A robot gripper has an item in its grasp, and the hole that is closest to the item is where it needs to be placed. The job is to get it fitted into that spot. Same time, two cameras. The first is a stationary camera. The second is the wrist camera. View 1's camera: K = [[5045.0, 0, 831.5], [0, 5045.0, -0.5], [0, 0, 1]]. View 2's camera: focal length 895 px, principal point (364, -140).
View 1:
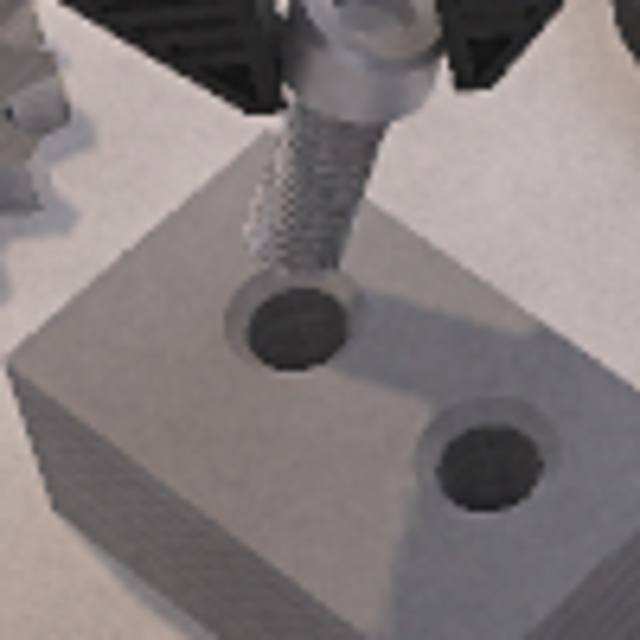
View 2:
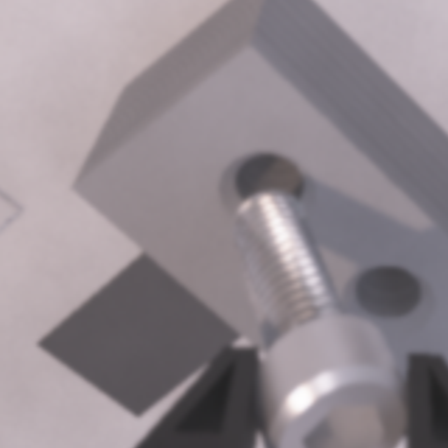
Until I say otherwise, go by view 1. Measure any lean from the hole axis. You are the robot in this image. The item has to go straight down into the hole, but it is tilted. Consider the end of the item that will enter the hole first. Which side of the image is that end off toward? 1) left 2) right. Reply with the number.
1

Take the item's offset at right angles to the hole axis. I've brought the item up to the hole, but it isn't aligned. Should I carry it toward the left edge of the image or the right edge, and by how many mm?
The left edge, 1.6 mm

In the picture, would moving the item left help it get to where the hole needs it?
Yes

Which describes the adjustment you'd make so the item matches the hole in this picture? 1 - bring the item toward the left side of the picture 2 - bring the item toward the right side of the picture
1

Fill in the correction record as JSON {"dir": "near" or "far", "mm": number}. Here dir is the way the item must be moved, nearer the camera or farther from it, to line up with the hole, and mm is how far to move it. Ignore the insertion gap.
{"dir": "near", "mm": 2.2}

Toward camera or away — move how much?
2.2 mm toward the camera.
